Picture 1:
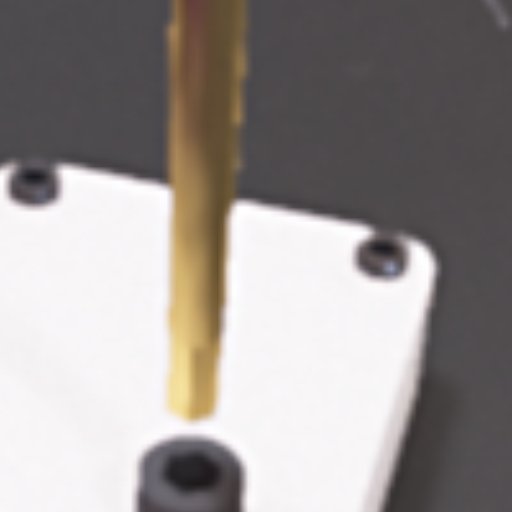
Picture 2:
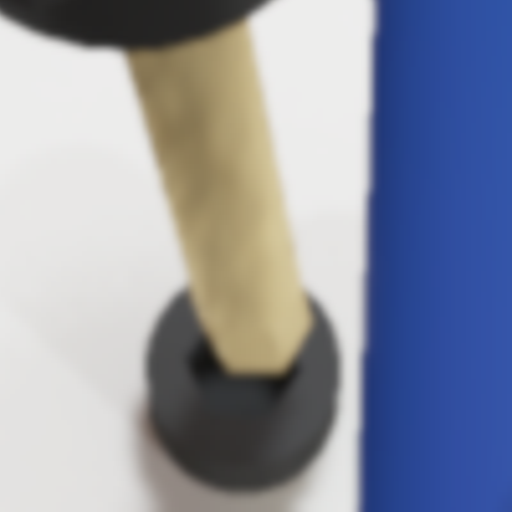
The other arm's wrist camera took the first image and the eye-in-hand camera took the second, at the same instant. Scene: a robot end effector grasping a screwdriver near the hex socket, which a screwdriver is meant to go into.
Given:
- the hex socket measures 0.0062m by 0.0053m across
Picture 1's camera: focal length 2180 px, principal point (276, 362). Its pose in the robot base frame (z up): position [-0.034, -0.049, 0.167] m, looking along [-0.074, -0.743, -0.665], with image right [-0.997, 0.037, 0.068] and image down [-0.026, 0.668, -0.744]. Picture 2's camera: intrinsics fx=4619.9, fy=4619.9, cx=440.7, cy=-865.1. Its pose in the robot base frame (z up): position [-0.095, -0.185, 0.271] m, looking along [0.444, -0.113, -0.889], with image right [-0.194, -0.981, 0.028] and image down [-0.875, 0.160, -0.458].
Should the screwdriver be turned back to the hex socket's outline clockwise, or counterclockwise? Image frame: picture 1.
clockwise
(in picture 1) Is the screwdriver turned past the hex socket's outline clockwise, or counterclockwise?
counterclockwise
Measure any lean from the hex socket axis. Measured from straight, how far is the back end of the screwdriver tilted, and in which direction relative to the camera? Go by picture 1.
3°, toward the camera
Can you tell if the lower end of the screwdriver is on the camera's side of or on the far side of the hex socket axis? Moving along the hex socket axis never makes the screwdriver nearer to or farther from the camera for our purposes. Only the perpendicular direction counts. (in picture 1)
Far side
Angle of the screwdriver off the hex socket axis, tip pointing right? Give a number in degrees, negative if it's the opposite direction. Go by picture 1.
1
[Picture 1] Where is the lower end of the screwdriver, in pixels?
(192, 407)
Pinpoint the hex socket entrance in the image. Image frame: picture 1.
(191, 471)
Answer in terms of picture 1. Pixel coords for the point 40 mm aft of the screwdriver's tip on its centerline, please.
(207, 46)
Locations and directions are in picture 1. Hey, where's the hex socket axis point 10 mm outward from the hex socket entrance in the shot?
(196, 391)
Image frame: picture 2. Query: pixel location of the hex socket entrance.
(243, 364)
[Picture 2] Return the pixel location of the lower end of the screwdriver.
(257, 325)
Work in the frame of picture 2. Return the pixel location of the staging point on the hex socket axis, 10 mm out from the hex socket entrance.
(241, 320)
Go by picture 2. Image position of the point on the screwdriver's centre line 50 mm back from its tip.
(187, 43)
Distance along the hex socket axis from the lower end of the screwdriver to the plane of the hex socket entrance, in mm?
7 mm
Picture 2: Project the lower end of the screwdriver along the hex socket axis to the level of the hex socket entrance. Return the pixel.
(258, 357)
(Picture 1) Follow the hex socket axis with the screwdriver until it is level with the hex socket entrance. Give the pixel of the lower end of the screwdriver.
(189, 465)
